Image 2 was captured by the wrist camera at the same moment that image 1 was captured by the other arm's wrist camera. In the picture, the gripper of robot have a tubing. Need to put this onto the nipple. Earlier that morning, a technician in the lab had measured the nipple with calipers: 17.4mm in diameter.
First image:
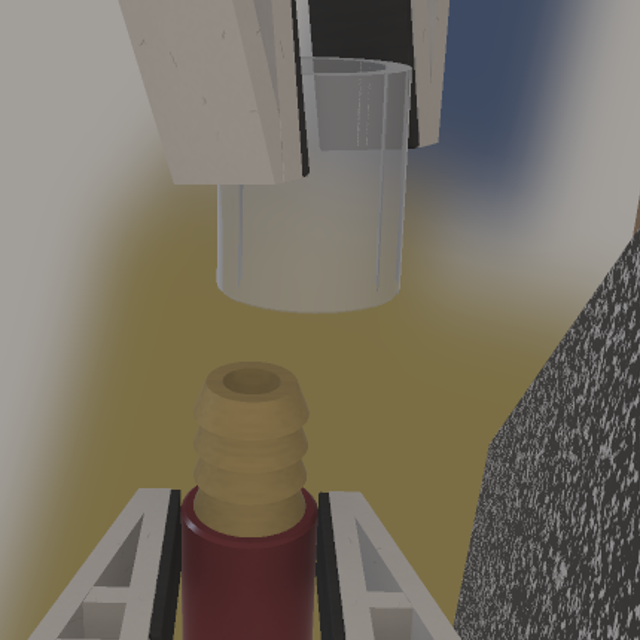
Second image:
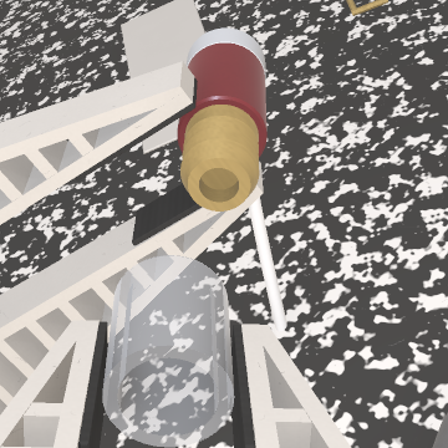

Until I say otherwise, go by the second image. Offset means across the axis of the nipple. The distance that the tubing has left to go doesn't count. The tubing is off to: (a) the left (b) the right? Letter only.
a
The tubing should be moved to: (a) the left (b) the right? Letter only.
b
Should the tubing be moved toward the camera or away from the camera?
toward the camera
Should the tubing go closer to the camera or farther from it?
Closer
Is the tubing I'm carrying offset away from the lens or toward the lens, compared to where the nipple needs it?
It's offset away from the lens.
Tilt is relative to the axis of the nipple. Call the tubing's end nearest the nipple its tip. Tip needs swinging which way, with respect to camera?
Toward the camera.
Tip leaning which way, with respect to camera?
Away from the camera.
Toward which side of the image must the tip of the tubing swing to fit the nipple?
Right
